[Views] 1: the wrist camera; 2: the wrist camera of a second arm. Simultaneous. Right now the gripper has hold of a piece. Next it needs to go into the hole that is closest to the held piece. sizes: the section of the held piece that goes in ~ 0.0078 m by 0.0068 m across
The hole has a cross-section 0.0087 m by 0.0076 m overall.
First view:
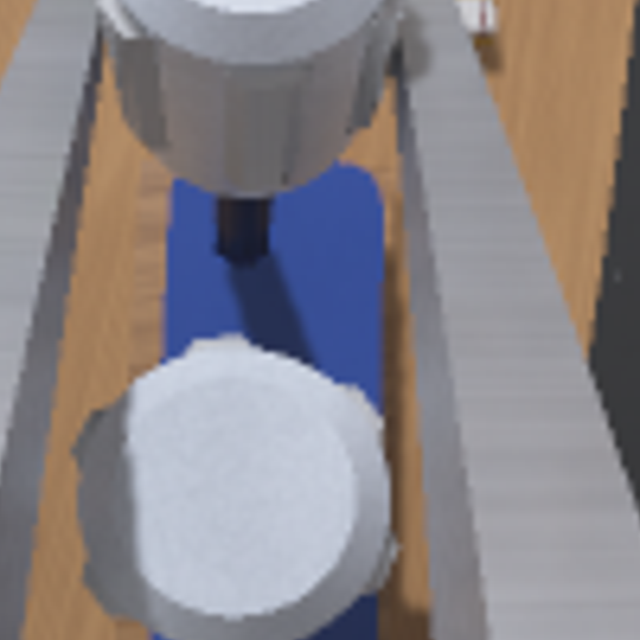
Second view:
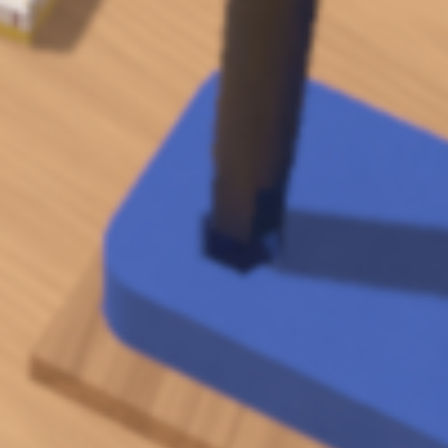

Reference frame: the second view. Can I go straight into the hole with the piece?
Yes. It's lined up and straight, so push it straight in.
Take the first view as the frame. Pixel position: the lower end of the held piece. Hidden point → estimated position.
(242, 232)
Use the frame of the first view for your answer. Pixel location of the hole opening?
(242, 238)
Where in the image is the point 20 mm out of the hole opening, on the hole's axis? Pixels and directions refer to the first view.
(243, 200)
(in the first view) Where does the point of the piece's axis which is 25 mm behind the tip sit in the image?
(244, 181)
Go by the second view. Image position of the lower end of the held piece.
(246, 213)
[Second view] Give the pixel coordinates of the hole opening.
(242, 235)
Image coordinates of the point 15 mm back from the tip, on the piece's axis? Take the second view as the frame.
(257, 122)
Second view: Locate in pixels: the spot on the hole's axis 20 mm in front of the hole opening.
(257, 114)
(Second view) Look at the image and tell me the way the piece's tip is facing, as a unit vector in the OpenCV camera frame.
[0.01, 0.50, 0.87]
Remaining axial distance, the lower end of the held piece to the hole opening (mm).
3.9 mm
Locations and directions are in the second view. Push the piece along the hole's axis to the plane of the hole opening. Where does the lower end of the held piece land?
(243, 235)
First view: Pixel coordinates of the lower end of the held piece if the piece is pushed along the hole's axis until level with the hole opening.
(242, 239)
